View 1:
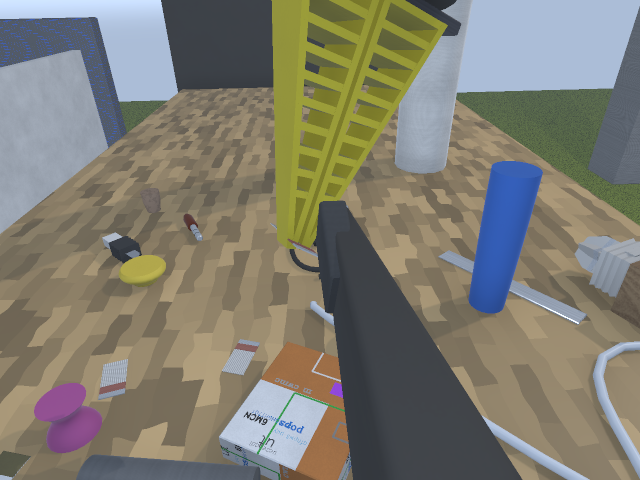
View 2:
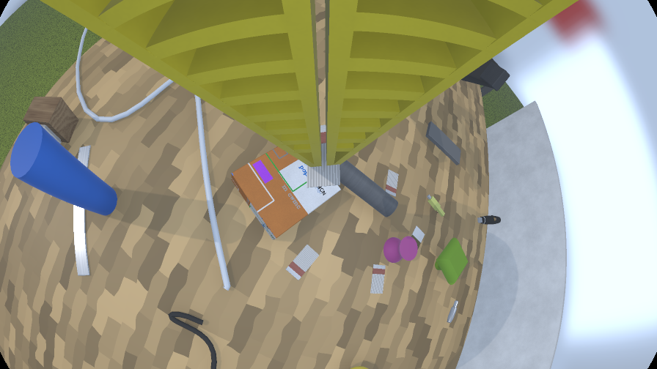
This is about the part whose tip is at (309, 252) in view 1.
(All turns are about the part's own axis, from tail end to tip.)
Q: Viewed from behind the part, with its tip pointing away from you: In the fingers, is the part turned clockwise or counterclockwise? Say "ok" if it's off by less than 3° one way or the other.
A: Counterclockwise
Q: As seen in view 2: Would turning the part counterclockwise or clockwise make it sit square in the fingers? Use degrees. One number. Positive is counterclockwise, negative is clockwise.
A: -16
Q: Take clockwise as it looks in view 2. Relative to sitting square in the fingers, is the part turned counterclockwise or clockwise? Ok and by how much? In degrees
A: Counterclockwise, 16°
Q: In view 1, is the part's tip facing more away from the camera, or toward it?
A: Toward
